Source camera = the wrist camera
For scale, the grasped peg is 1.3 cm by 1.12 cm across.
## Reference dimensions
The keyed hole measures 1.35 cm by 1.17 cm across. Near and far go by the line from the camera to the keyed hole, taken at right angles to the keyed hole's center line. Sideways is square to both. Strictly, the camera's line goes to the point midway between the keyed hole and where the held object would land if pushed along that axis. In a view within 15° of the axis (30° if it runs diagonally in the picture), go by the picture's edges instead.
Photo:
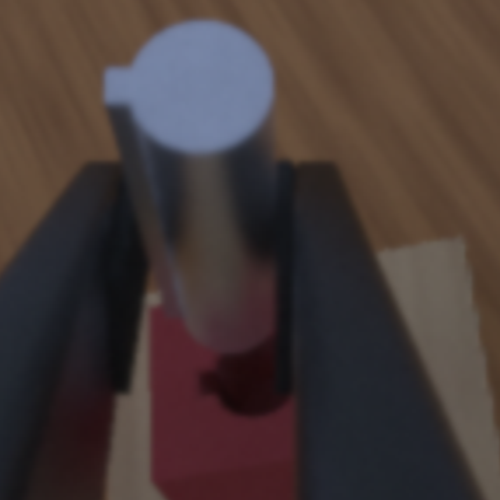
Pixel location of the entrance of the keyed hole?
(256, 372)
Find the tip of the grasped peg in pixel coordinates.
(230, 305)
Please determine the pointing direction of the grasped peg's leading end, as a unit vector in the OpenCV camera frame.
[0.00, 0.39, 0.92]
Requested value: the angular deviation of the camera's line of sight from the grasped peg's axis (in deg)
17°
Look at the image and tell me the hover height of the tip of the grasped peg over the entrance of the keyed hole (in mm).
19.2 mm
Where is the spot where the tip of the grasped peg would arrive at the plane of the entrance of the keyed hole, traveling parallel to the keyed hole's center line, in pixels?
(269, 376)
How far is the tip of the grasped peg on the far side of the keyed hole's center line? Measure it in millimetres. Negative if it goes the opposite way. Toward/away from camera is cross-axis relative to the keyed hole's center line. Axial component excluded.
-1.5
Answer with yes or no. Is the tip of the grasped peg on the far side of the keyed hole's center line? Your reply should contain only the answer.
no
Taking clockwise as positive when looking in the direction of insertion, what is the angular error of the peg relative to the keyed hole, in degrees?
6°
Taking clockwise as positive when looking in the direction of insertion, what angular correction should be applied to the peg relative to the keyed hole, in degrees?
-6°
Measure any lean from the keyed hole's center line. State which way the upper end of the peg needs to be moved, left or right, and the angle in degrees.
Left, 6 degrees
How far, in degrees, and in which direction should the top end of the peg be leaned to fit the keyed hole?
6° to the left
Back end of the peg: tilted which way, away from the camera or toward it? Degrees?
Toward the camera, 17°
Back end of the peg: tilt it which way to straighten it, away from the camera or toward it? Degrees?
Away from the camera, 17°
